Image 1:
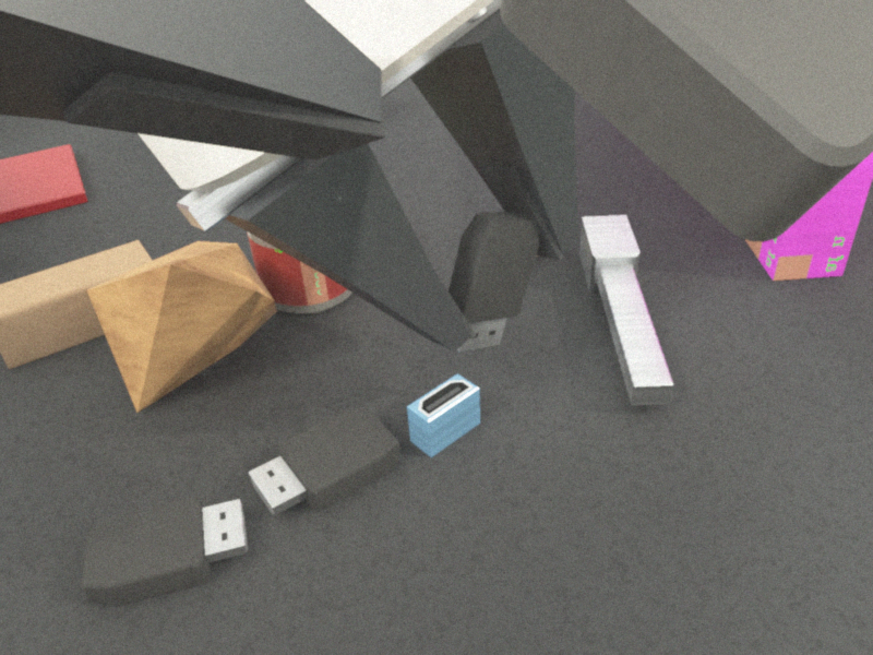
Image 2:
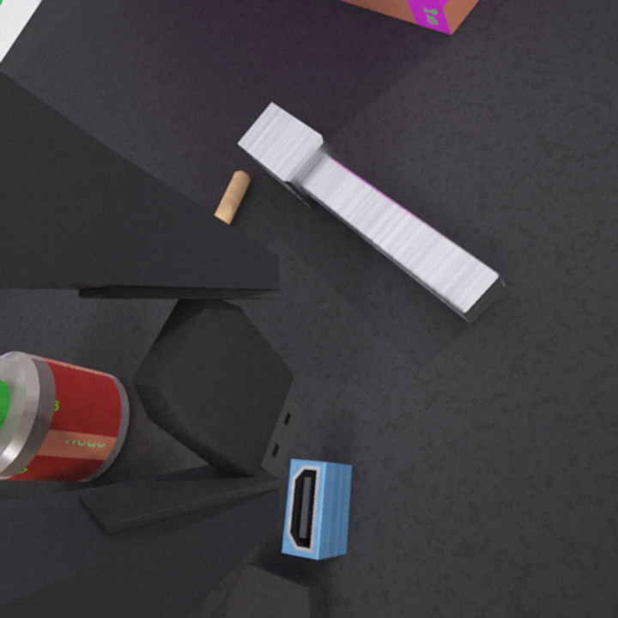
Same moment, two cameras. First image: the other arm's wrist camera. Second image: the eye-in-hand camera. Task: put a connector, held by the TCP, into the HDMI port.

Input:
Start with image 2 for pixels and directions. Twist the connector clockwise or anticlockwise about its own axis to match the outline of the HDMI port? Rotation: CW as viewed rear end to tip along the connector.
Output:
Anticlockwise
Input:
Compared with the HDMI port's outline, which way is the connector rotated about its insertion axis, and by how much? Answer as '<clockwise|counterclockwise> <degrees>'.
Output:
clockwise 4
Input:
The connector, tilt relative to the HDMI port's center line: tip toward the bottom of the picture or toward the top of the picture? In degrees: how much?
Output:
Down, 20°
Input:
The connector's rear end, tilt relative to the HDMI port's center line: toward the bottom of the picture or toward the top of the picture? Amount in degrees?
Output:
Up, 20°
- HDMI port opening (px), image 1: (443, 396)
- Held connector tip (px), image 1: (473, 345)
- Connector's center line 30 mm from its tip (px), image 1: (502, 235)
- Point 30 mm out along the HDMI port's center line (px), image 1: (437, 300)
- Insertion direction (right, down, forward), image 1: [0.05, 0.79, 0.61]
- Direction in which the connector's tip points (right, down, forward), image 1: [-0.21, 0.89, 0.41]
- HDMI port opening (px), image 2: (303, 507)
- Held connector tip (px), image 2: (281, 443)
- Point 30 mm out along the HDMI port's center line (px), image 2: (203, 510)
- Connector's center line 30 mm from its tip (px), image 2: (191, 355)
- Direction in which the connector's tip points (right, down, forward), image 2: [0.41, 0.62, 0.67]
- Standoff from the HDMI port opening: 10.1 mm
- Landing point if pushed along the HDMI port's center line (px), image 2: (308, 447)
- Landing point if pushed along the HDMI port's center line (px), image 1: (474, 375)
